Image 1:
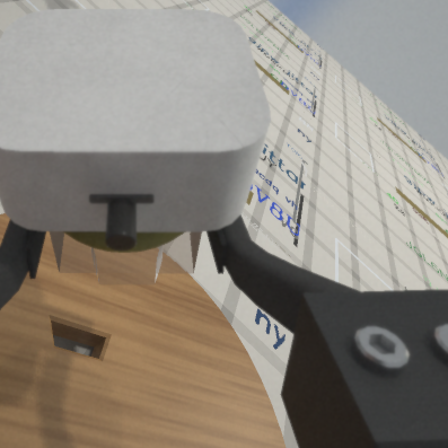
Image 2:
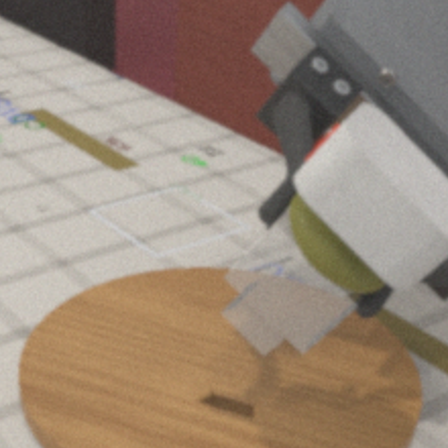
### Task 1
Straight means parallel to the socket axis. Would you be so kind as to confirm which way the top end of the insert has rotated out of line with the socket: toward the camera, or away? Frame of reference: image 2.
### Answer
Toward
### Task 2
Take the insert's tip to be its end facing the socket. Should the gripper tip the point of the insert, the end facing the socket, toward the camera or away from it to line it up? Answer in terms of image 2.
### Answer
Toward the camera
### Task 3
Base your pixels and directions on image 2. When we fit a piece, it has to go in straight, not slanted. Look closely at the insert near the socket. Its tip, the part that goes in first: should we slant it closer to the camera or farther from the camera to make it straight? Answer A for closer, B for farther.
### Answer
A
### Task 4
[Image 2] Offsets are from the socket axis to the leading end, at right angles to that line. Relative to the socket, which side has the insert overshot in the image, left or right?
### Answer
Right
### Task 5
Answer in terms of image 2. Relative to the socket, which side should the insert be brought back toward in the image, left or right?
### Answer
Left
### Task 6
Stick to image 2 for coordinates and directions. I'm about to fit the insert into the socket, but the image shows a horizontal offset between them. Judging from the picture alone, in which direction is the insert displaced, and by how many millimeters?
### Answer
Right, 2.1 mm.
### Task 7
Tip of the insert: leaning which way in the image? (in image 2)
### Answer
Left
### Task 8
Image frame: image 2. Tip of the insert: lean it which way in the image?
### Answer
Right
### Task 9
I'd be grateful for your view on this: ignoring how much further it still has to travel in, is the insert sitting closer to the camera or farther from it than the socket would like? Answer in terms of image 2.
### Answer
closer
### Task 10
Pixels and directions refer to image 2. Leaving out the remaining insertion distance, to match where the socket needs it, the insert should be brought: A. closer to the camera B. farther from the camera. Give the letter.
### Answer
B
